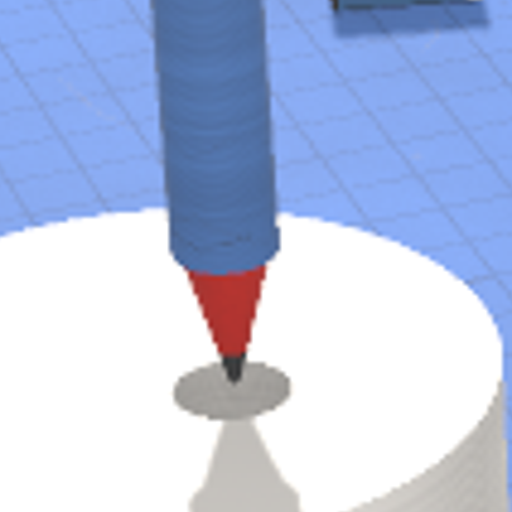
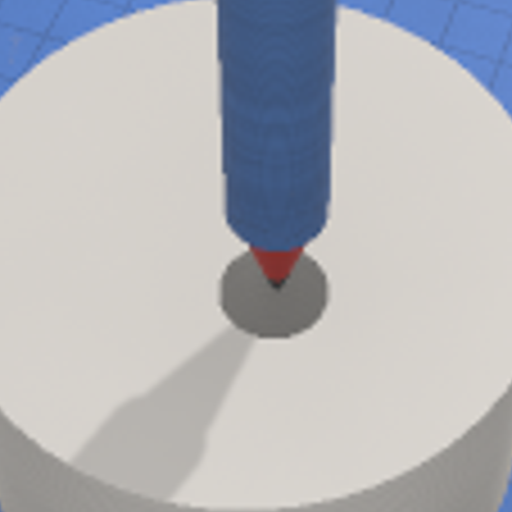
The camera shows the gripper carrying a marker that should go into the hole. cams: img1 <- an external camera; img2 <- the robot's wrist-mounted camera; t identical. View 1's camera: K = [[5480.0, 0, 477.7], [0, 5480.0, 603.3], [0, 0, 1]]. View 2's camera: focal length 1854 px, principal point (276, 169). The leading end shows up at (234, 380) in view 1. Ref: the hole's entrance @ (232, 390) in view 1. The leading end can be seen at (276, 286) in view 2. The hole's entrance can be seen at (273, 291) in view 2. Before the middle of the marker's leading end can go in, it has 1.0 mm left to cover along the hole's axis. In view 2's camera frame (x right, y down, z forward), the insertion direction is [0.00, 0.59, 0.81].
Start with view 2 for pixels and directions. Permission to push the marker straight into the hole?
Yes. It's lined up and straight, so push it straight in.
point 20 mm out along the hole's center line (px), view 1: (220, 217)
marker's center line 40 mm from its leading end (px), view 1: (209, 28)
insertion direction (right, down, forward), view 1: [0.04, 0.85, 0.53]
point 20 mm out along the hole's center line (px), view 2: (273, 187)
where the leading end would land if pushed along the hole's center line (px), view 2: (276, 291)
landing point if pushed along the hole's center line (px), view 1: (235, 388)

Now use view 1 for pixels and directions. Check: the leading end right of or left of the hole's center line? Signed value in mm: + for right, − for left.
0
